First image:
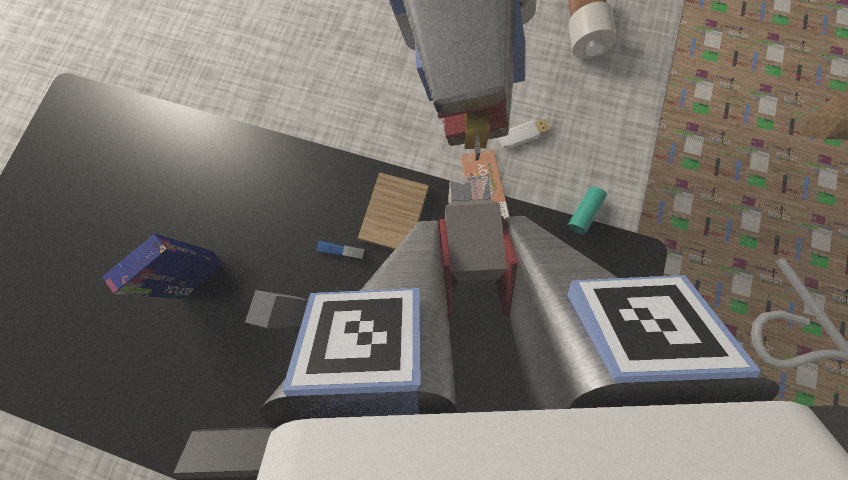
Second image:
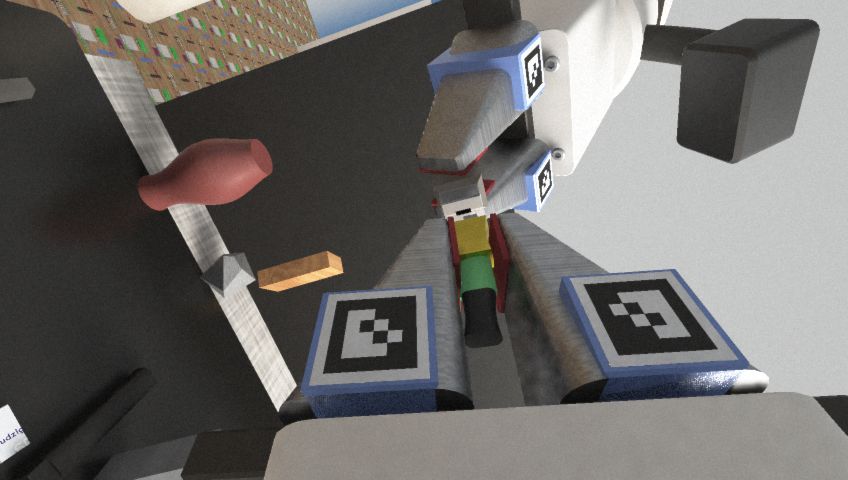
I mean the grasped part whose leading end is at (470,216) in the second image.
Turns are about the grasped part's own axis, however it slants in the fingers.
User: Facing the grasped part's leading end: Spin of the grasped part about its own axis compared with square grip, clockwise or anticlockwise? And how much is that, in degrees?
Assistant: 12 deg clockwise
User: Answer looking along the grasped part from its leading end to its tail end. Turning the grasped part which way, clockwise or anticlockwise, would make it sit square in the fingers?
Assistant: Anticlockwise
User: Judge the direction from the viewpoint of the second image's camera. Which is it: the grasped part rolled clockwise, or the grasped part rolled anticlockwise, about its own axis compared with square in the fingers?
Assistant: Anticlockwise
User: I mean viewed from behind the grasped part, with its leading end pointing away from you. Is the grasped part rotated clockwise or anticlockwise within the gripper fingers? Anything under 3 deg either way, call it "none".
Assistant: Anticlockwise
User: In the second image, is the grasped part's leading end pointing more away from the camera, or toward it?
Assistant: Away
